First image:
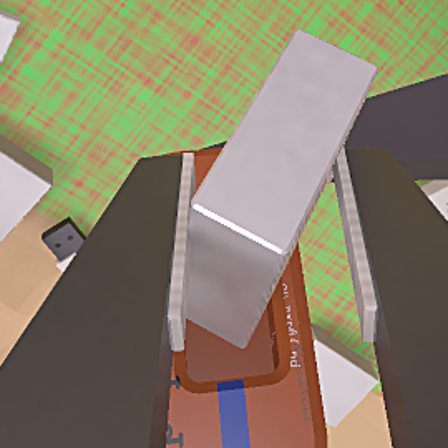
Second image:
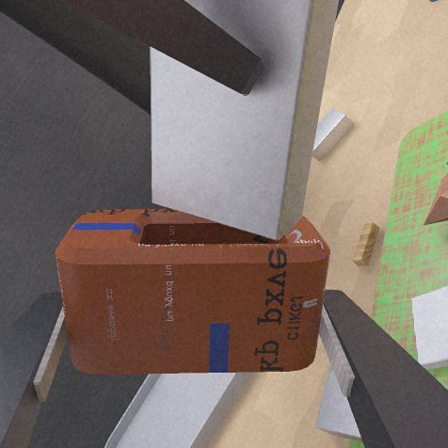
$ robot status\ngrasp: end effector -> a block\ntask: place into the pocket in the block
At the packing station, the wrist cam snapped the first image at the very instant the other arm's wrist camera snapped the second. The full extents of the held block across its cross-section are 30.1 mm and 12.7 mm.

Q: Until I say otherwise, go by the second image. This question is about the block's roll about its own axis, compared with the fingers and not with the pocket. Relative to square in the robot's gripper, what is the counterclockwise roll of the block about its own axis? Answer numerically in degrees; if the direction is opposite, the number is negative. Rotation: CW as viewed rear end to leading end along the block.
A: -29
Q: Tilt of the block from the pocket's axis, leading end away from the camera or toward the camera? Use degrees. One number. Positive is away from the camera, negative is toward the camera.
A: 4
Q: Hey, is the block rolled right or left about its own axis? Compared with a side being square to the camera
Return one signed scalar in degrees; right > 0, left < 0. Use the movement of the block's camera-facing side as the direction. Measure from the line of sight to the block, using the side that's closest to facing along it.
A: -27
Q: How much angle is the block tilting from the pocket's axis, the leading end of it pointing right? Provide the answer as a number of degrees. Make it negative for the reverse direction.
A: -2
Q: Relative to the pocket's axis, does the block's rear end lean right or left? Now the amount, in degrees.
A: Right, 2°
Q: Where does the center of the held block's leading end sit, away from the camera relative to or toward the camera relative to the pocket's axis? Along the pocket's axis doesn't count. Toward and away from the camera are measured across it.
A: Toward
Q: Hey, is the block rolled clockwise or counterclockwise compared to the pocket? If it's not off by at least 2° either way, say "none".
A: Clockwise
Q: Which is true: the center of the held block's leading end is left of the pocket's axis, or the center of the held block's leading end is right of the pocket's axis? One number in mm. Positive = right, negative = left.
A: 2.4
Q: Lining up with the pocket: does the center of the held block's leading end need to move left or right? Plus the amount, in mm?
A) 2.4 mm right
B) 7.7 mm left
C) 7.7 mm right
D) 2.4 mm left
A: D
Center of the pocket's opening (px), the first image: (225, 274)
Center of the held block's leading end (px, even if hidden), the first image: (251, 250)
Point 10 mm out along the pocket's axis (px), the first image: (226, 256)
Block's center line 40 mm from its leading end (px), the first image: (290, 136)
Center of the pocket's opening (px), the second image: (213, 227)
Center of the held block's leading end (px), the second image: (224, 211)
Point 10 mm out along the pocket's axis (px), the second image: (214, 184)
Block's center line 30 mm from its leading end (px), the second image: (236, 58)
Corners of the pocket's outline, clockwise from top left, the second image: (144, 215), (278, 215), (292, 239), (137, 240)
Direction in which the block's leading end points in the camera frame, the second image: [-0.04, 0.87, 0.49]
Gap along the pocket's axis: 5.3 mm
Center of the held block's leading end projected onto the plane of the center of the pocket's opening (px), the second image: (224, 234)
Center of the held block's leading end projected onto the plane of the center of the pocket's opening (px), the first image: (249, 260)
